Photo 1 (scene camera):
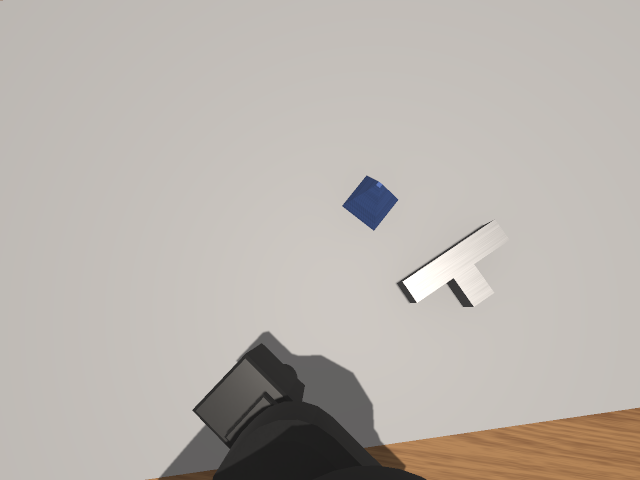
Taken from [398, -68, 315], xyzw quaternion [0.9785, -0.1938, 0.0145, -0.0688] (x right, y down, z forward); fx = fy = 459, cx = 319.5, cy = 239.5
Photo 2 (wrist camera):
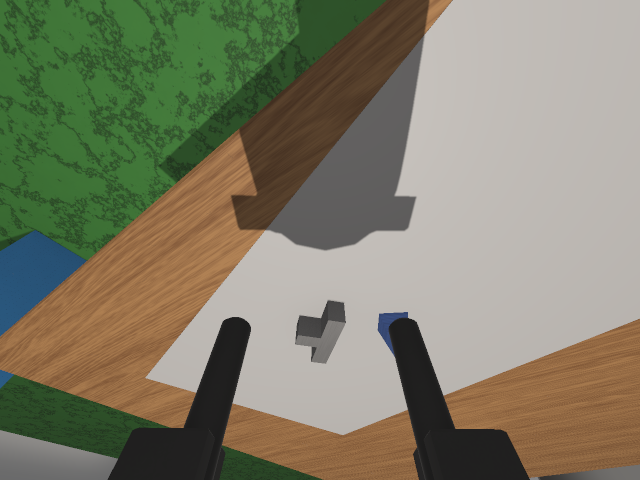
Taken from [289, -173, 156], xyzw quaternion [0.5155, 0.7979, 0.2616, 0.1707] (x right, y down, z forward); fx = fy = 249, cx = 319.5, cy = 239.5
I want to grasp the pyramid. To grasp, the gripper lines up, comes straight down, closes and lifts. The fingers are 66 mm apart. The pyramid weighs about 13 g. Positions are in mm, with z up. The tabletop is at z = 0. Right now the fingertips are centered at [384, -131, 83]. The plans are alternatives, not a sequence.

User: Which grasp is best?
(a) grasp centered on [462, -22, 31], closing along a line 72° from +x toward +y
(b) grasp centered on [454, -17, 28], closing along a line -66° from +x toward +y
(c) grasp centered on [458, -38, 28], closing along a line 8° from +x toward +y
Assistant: (b)

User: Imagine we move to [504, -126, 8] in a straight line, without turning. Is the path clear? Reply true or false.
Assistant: false

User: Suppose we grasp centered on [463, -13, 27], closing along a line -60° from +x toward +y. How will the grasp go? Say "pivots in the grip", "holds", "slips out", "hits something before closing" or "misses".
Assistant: holds

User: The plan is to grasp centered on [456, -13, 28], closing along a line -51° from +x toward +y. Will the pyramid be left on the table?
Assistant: No

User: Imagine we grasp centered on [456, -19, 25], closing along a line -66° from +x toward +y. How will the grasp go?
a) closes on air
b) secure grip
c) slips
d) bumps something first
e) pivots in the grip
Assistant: b

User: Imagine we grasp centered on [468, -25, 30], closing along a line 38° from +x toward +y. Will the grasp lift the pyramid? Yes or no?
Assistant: No

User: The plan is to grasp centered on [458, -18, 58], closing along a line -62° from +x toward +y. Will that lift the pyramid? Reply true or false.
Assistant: false

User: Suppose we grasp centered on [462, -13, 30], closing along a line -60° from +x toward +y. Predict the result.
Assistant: It's held firmly, and lifts cleanly.

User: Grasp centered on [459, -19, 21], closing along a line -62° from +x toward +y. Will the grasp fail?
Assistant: No
